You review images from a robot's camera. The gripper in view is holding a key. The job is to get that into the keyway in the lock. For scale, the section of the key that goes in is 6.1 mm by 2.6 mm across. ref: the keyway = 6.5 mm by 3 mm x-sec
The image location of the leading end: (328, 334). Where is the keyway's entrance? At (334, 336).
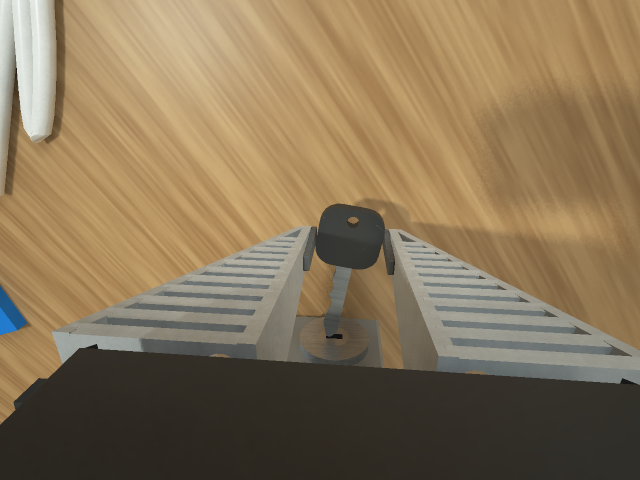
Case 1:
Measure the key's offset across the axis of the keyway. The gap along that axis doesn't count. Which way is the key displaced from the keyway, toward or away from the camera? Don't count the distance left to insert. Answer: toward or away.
toward

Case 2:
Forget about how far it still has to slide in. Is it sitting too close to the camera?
Yes

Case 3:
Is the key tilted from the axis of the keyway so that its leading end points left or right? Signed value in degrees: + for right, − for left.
-9

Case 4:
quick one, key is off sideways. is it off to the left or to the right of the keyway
to the left

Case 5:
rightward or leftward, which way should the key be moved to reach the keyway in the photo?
rightward

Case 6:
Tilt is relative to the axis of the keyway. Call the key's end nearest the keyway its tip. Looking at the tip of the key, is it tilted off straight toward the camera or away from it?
Away

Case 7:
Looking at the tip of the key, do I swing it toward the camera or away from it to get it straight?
Toward

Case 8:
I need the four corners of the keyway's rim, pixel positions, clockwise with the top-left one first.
(326, 333), (342, 334), (342, 339), (325, 338)

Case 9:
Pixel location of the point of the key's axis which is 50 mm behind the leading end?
(353, 221)

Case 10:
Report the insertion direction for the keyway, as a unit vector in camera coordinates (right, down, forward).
[-0.01, 0.92, 0.40]

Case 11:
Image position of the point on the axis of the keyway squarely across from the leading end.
(334, 332)

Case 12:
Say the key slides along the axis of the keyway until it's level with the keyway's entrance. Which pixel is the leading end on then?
(328, 337)

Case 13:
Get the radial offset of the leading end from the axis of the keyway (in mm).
2.6 mm
